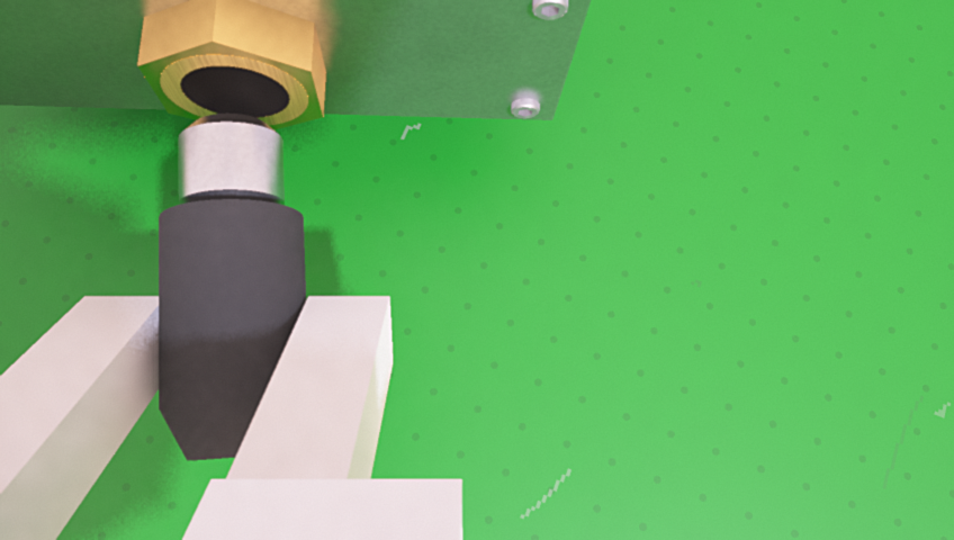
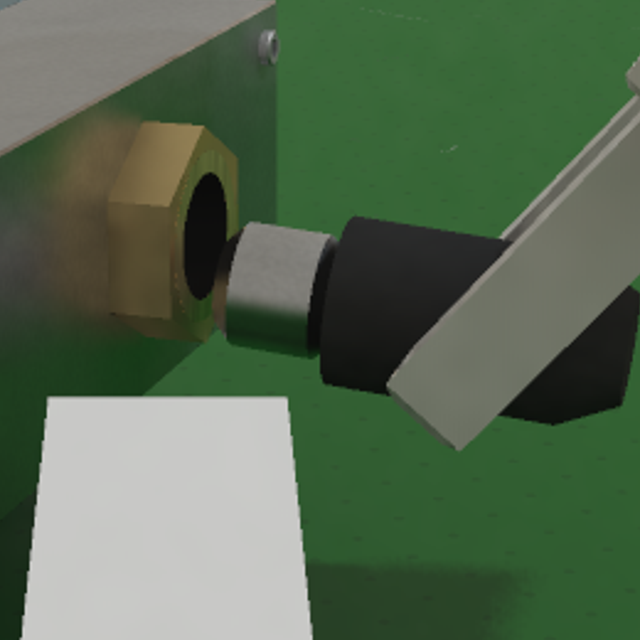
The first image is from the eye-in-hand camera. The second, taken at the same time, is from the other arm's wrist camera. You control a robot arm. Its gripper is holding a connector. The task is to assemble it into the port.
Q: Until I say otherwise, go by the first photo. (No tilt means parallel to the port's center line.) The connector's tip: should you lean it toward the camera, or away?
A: away

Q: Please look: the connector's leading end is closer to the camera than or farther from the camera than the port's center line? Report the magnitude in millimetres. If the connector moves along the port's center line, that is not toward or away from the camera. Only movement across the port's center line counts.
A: farther, 5.0 mm

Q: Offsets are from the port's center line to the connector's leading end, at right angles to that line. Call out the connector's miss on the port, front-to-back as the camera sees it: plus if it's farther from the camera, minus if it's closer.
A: +5.0 mm

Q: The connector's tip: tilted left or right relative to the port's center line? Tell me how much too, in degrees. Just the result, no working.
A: left, 6°

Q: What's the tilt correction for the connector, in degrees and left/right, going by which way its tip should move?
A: 6° right

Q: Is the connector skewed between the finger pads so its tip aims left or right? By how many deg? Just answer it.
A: left, 4°

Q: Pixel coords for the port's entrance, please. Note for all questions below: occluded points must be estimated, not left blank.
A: (236,93)

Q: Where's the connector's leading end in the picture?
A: (231,126)

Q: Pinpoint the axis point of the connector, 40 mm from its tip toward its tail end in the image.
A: (236,401)

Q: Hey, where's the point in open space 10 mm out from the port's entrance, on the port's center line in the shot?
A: (229,157)

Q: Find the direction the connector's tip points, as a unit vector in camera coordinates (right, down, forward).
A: [-0.07, -0.98, 0.19]

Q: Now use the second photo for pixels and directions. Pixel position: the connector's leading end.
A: (224,280)

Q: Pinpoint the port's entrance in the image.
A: (205,236)

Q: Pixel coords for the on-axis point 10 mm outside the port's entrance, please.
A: (286,243)

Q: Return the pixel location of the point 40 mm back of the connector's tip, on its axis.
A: (564,338)

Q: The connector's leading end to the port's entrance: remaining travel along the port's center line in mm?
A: 2.9 mm

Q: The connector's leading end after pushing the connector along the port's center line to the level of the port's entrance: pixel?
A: (201,278)

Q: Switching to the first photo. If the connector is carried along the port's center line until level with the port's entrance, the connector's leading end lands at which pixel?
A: (233,108)
